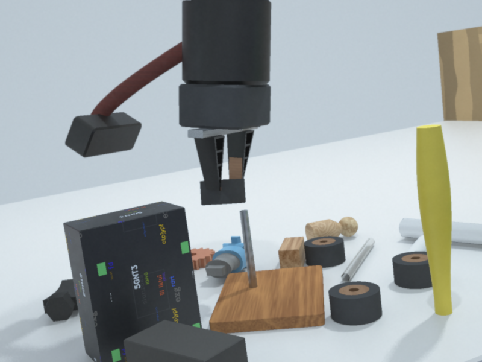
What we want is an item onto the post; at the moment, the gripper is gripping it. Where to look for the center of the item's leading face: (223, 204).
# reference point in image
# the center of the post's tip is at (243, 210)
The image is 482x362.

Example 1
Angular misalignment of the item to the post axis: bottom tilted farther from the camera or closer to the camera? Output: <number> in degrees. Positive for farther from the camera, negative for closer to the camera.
-11
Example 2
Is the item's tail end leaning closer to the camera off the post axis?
no
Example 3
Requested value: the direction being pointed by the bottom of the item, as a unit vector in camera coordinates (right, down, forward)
[0.06, 1.00, -0.03]
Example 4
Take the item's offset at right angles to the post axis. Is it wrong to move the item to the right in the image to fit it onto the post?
No
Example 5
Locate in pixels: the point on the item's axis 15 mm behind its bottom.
(222, 186)
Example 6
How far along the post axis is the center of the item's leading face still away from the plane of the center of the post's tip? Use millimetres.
5.5 mm
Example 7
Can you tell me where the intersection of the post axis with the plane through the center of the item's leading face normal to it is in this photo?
(242, 204)
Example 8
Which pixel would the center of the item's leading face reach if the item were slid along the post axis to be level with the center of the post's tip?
(224, 210)
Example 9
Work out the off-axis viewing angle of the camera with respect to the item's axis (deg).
90
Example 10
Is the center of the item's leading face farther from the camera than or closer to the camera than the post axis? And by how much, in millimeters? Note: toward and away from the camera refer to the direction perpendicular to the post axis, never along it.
Hard to tell from this view: probably between 4.0 mm farther and 21.0 mm farther. I'd look again from closer, or from another side.
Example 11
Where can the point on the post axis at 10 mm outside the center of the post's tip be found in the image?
(242, 198)
